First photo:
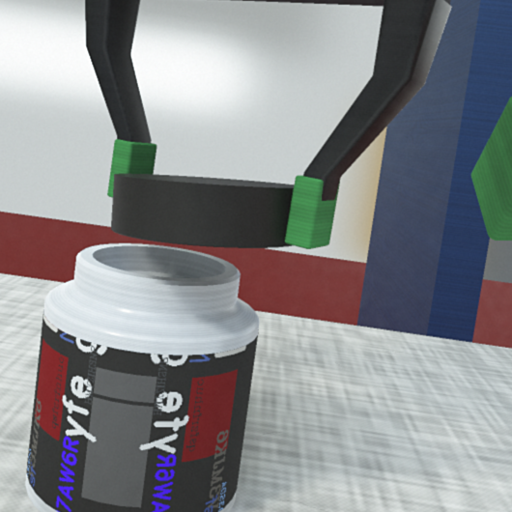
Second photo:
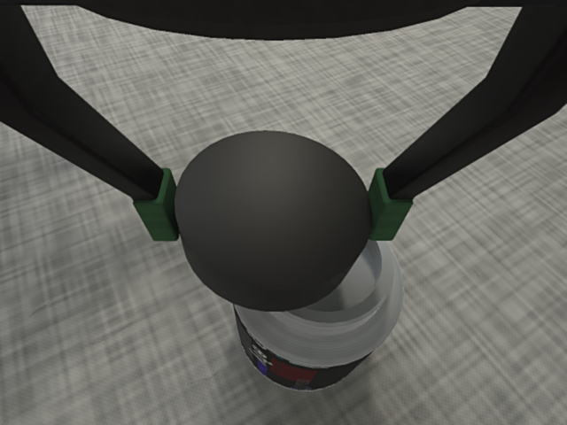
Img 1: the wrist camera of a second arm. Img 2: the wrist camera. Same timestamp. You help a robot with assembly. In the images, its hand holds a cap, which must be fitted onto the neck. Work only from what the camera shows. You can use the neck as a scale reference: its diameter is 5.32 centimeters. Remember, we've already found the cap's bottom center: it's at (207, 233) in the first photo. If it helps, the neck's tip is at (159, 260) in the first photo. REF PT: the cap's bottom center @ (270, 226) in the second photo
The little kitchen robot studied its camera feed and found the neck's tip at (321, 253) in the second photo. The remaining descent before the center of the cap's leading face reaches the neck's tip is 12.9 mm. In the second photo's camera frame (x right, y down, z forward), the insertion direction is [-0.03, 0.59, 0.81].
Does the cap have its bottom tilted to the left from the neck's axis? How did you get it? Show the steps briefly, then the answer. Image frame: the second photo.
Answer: Bottom at (270, 226)
10 mm back along its center line: (274, 209)
If it were straight, that would be at (271, 209)
The difference has a component of 2.5 px to the right
At about 3.18 px/mm, that's 2.5 / 3.18 = 0.8 mm
Its tail end leans asin(0.8 / 10) = 5° that way, so its bottom points to the left
Final answer: Yes
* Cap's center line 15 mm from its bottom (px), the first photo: (210, 185)
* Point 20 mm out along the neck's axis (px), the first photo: (167, 200)
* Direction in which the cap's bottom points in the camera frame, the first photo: [-0.07, 1.00, 0.04]
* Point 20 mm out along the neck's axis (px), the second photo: (331, 222)
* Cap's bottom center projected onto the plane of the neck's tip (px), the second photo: (270, 245)
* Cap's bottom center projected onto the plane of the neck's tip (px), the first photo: (202, 275)
